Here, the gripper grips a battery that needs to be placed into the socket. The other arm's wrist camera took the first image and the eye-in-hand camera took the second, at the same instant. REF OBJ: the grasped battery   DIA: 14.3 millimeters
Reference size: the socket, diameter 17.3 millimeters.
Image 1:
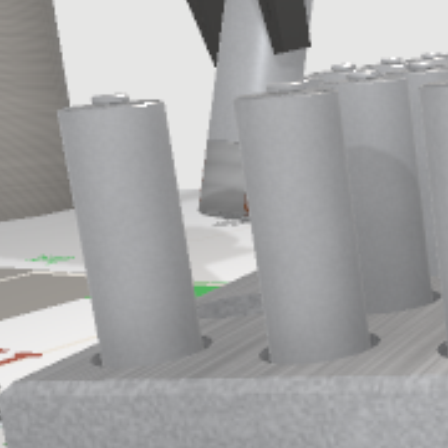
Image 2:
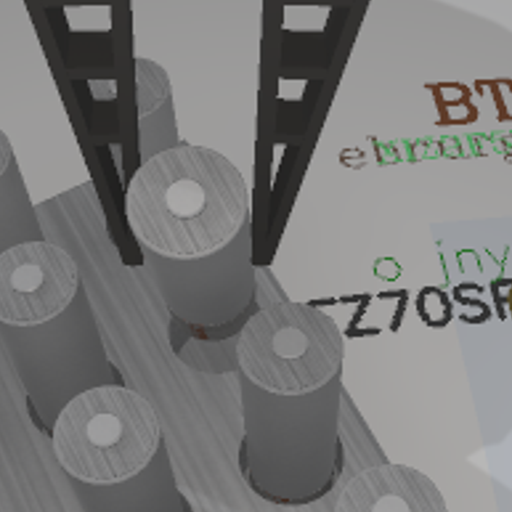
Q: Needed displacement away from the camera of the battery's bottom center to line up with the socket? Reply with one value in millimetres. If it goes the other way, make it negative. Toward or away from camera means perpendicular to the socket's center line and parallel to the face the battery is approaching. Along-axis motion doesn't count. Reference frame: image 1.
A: -1.4
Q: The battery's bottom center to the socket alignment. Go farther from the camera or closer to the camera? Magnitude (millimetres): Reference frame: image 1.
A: Closer, 1.4 mm
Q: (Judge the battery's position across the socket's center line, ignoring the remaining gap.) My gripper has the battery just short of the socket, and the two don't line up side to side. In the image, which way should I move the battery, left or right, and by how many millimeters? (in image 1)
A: Left, 2.1 mm
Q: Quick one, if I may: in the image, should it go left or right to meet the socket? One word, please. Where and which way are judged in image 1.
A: left
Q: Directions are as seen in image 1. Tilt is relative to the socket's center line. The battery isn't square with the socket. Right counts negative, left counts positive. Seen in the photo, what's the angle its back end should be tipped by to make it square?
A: 15°
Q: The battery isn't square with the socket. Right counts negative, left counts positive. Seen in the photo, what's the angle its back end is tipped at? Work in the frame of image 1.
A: -15°
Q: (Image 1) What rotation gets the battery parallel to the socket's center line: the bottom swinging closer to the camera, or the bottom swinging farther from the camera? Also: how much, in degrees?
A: Farther, 11 deg
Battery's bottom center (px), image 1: (241, 219)
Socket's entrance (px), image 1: (241, 305)
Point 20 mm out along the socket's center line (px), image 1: (224, 190)
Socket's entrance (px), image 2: (217, 329)
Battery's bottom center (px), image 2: (211, 298)
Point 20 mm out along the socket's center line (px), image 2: (209, 266)
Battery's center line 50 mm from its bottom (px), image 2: (186, 200)
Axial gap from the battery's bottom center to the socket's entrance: 14.6 mm
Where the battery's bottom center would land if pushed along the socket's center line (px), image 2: (217, 342)
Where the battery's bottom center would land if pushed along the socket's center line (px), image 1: (254, 302)
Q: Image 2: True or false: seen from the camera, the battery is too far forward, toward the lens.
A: True
